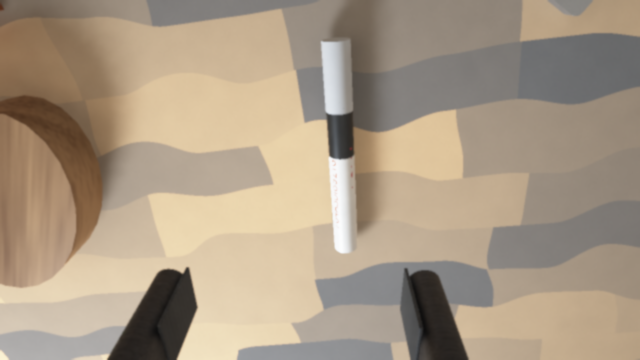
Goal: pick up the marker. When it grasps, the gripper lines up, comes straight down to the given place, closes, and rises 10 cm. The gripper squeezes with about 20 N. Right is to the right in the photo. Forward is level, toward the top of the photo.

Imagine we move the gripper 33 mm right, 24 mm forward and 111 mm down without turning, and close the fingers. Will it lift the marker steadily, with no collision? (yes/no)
yes
